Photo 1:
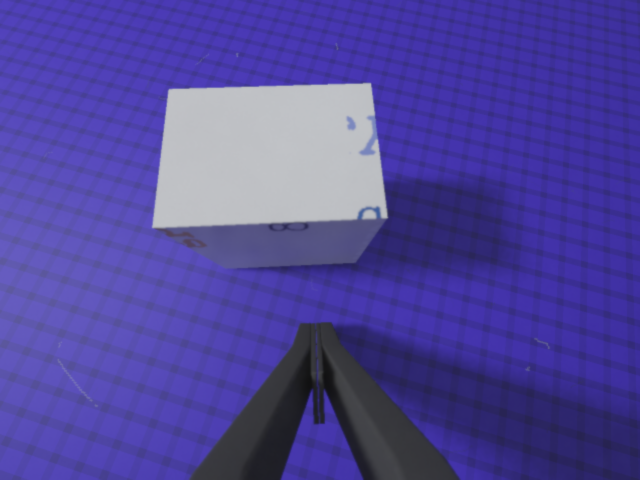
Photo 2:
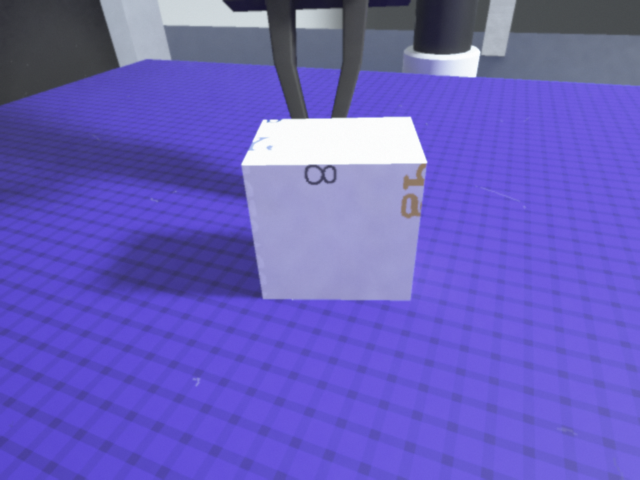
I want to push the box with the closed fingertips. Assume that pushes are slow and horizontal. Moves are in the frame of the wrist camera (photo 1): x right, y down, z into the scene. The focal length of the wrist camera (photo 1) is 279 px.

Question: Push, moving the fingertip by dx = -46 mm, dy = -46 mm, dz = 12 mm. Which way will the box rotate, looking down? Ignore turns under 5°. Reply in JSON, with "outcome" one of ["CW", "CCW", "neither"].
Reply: {"outcome": "CW"}

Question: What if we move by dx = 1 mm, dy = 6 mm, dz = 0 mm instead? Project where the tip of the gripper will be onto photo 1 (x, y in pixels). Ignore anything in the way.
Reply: [319, 354]
